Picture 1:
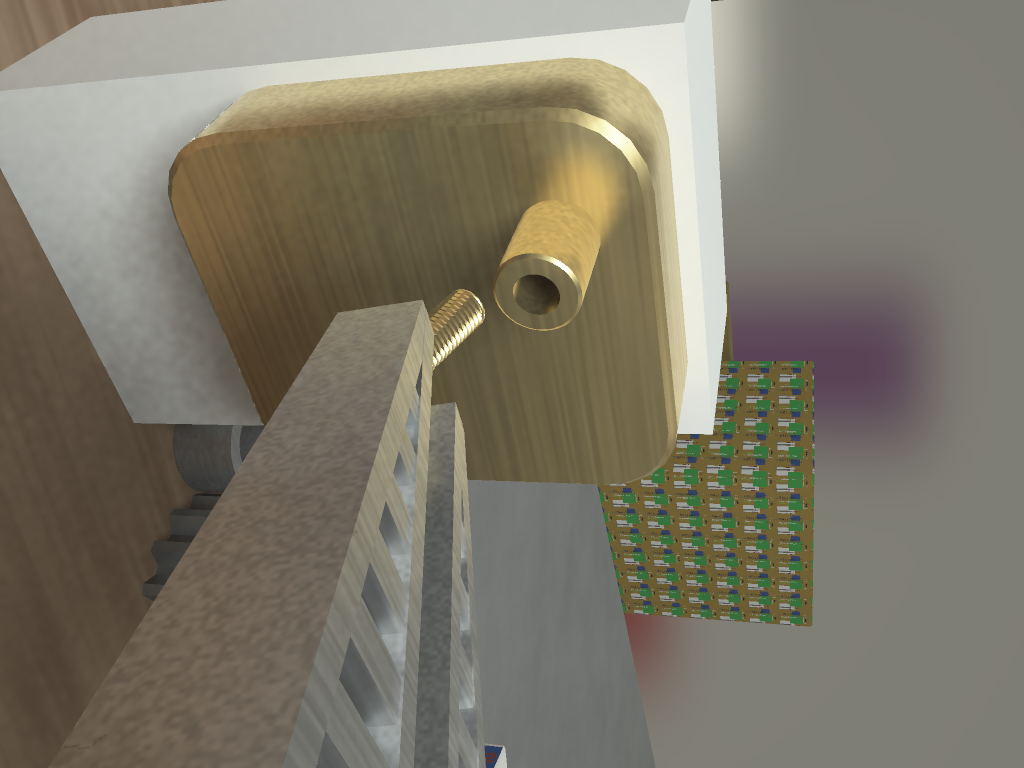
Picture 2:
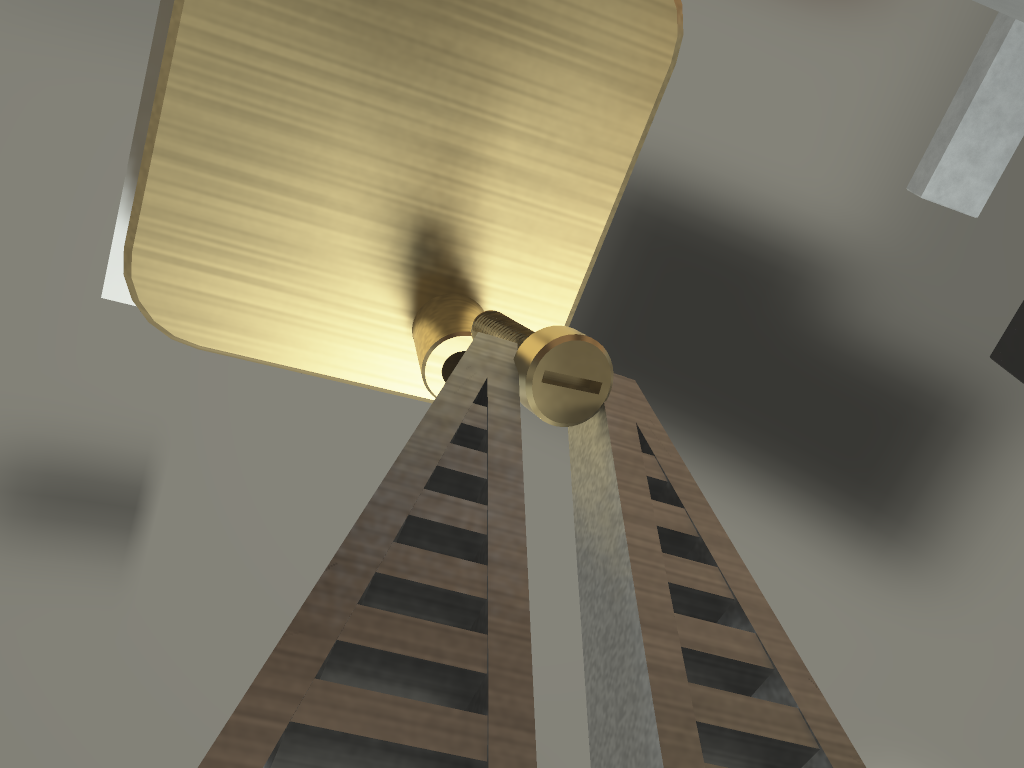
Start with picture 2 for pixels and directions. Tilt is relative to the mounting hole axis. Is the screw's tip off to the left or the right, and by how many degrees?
The left, 13°

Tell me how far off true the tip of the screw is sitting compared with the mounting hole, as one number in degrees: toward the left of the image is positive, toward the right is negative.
13°

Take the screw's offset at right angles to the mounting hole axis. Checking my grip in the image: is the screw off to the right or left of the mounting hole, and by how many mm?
Right, 5 mm

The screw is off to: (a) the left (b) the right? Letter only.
b

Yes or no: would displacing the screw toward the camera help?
No

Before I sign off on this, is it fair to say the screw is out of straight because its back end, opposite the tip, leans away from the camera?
No

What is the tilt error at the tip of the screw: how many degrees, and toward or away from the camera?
7° away from the camera
